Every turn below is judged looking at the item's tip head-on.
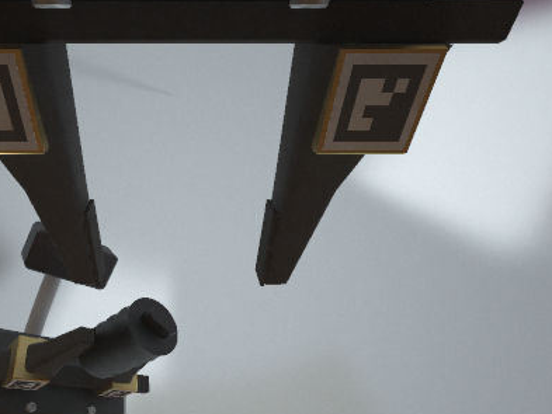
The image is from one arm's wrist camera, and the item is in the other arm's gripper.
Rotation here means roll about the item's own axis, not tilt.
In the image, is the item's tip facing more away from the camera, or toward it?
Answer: toward
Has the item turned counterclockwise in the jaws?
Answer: no
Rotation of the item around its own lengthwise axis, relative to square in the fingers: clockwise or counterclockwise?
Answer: clockwise
